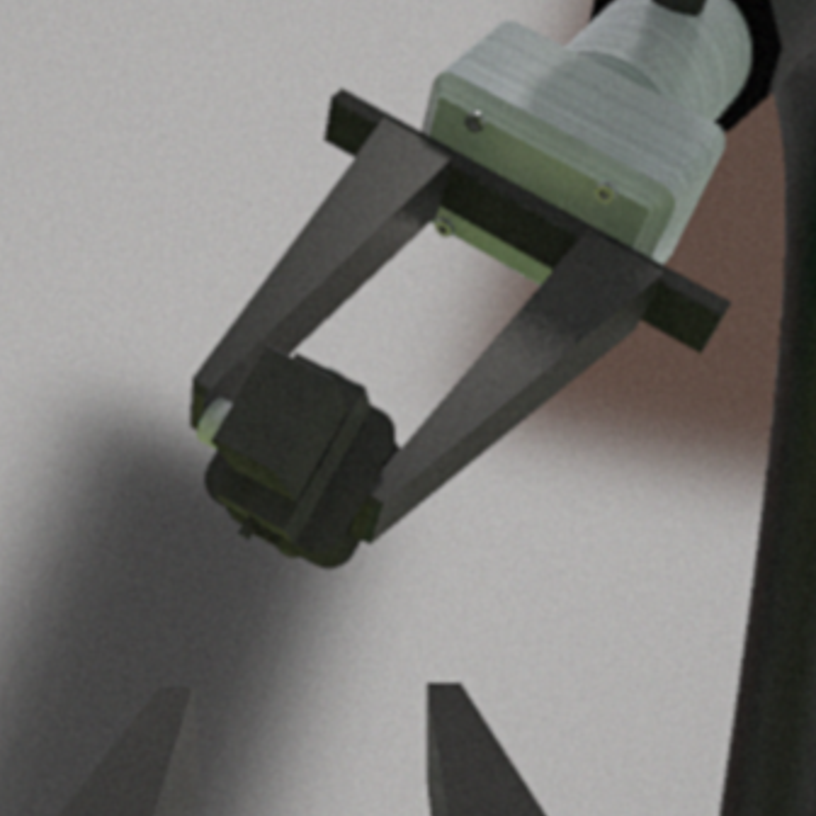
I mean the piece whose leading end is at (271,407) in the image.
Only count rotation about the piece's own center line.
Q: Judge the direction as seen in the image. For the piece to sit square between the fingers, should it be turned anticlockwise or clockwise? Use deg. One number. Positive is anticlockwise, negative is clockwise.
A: -6
